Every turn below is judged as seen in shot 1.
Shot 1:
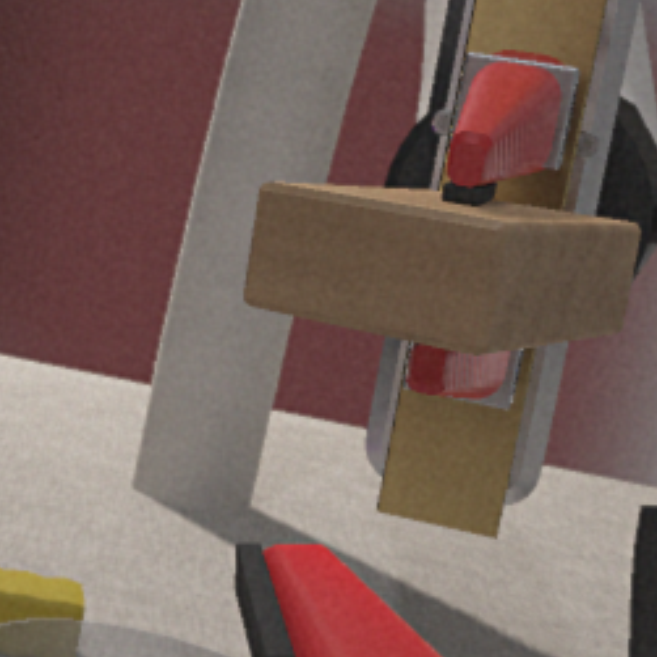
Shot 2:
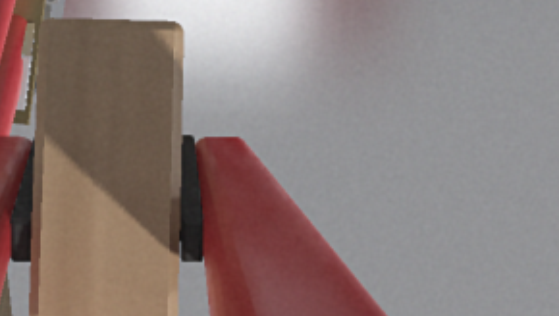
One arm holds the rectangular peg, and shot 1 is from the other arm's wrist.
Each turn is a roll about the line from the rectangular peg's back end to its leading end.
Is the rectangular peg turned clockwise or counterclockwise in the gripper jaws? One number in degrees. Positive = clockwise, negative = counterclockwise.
-1
